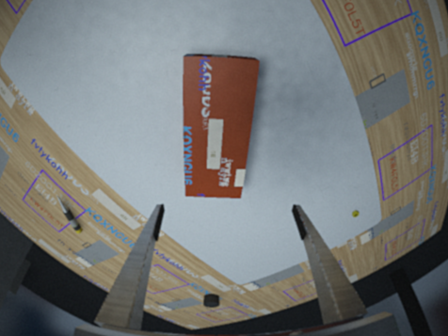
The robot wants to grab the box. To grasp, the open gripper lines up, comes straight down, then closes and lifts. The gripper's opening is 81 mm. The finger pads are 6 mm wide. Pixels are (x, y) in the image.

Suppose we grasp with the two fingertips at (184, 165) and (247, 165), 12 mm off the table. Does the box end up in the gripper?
Yes
